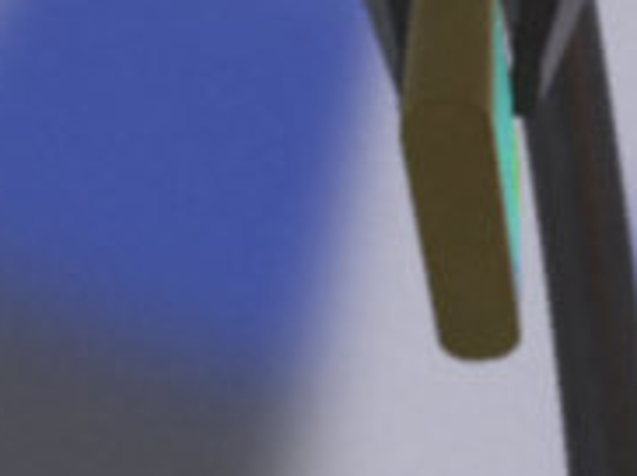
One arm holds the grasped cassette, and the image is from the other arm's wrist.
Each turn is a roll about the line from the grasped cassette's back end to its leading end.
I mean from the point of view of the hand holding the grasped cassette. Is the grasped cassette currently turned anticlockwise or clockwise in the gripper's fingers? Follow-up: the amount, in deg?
Clockwise, 9.9 deg
